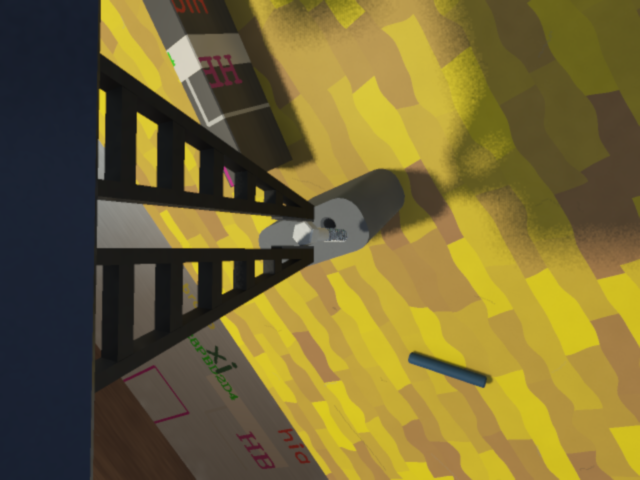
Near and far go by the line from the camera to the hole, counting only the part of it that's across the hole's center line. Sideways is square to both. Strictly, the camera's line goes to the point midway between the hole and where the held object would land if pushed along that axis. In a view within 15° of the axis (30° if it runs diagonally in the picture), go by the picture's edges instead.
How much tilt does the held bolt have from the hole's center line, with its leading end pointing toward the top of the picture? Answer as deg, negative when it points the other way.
-21
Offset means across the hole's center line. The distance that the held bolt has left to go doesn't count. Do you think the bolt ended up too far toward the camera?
Yes
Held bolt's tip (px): [342, 235]
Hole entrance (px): [328, 225]
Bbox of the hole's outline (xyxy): [322, 219, 334, 231]
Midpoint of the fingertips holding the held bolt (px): [308, 234]
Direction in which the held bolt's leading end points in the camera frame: [0.55, 0.02, 0.83]
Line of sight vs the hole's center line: 37°
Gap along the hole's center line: 10.4 mm
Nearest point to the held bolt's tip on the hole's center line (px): [316, 235]
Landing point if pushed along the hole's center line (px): [353, 225]
